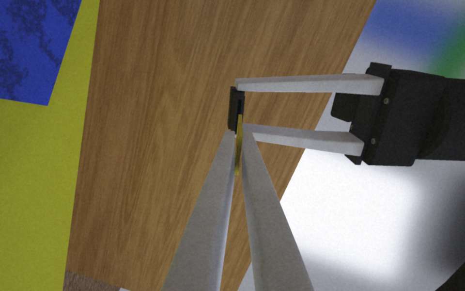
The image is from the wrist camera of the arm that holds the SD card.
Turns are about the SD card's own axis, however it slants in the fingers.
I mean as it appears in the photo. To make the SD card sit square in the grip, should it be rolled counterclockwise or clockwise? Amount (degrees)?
Counterclockwise, 5°
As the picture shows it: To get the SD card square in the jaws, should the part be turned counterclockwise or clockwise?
Counterclockwise
